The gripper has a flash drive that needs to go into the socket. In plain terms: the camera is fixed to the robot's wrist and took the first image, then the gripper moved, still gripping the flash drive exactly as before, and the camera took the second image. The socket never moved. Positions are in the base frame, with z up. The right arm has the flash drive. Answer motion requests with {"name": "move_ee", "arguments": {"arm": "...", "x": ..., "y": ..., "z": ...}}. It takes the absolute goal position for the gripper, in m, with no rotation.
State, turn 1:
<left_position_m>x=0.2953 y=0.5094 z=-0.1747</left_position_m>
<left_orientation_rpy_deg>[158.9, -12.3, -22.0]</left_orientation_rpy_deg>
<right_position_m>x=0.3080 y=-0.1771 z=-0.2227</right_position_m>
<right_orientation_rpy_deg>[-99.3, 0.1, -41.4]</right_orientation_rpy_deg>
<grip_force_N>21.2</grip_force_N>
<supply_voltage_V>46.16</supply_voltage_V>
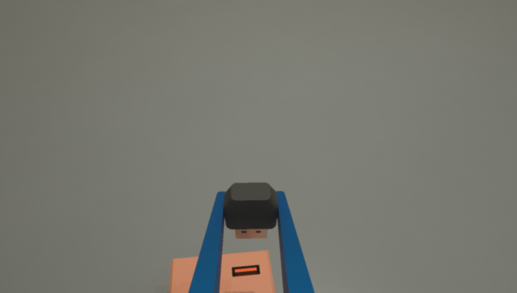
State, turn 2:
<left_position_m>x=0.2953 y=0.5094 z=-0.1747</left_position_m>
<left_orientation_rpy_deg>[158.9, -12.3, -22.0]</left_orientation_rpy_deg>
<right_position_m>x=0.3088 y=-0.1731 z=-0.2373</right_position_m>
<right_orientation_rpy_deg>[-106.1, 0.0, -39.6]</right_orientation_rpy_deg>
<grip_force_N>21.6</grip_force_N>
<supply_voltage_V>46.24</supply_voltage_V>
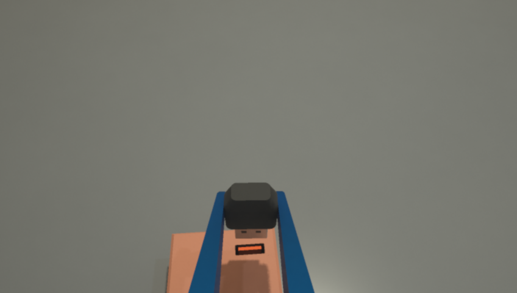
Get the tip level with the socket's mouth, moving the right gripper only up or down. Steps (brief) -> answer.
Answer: Now at x=0.3088 y=-0.1731 z=-0.2373
Move by x=0.0000 y=0.0000 z=-0.0173
x: 0.3088 + 0.0000 = 0.3088
y: -0.1731 + 0.0000 = -0.1731
z: -0.2373 - 0.0173 = -0.2546
Answer: {"name": "move_ee", "arguments": {"arm": "right", "x": 0.3088, "y": -0.1731, "z": -0.2546}}

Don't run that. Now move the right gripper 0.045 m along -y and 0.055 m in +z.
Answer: {"name": "move_ee", "arguments": {"arm": "right", "x": 0.3088, "y": -0.2181, "z": -0.1823}}

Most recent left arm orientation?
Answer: [158.9, -12.3, -22.0]
